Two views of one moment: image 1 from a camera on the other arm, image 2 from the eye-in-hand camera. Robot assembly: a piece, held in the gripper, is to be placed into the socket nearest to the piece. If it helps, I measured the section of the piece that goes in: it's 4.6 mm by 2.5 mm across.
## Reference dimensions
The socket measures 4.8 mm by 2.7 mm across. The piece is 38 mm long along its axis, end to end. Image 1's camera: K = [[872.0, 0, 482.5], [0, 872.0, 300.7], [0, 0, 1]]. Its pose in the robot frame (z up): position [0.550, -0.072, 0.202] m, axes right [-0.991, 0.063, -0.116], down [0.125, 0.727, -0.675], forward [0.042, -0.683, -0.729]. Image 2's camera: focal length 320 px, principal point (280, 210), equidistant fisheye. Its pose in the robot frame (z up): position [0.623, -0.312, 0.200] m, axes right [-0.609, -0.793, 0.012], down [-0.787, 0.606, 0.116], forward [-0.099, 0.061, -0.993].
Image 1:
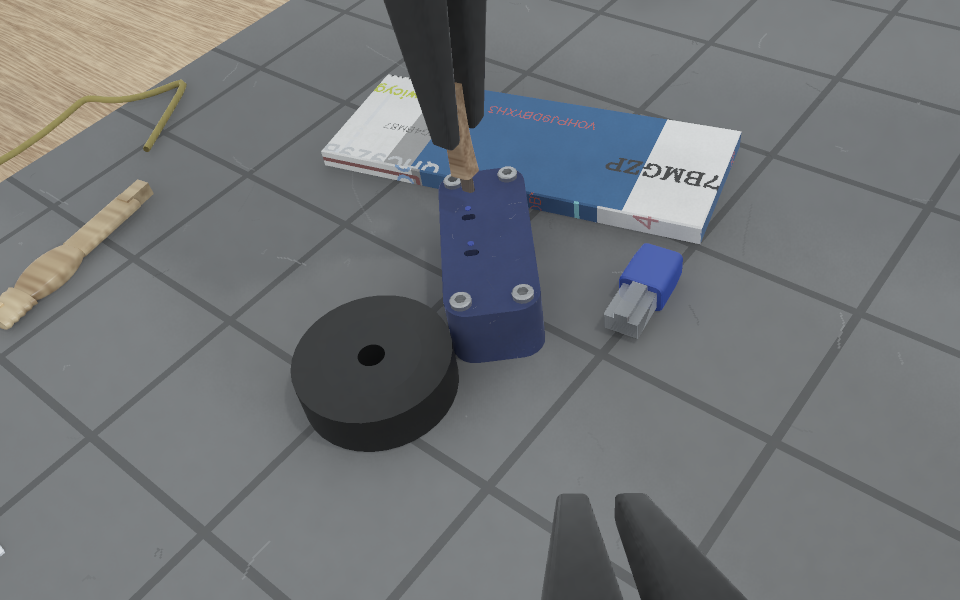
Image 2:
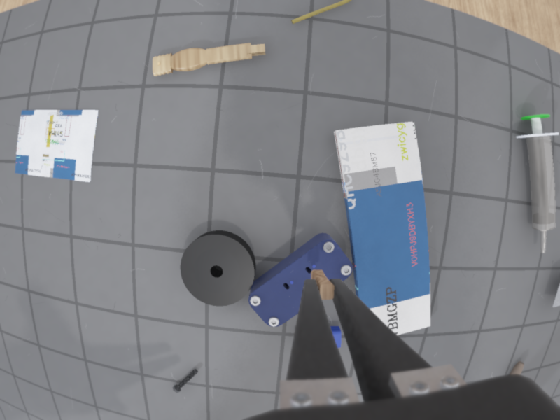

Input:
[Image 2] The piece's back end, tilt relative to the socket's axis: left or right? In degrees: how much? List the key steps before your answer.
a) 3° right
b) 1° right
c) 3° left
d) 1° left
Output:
Leading end at (315, 273)
30 mm back along its center line: (324, 287)
If it were straight, that would be at (322, 291)
The difference has a component of 3.3 px right
At about 1.98 px/mm, that's 3.3 / 1.98 = 1.7 mm
Its back end leans asin(1.7 / 30) = 3° that way, so its leading end points left
Answer: a
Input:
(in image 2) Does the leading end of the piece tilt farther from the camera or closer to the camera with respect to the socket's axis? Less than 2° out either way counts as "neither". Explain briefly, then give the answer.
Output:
If it were straight, the piece would be seen about 19° from end-on
It's seen about 16° from end-on
Its back end leans 19 - 16 = 3° closer to the camera, so its leading end points farther from the camera
Answer: Farther
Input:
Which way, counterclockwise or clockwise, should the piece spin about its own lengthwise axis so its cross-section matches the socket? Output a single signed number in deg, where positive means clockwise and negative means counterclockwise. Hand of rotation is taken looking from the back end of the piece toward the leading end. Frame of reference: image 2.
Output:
-37
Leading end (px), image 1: (468, 189)
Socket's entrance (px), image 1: (468, 217)
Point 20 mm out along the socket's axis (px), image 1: (460, 170)
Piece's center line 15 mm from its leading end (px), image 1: (460, 151)
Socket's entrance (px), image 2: (308, 270)
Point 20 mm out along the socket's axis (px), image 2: (312, 280)
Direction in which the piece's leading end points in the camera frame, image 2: [-0.04, -0.04, 1.00]
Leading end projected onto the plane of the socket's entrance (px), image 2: (313, 269)
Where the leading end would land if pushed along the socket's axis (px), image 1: (472, 210)
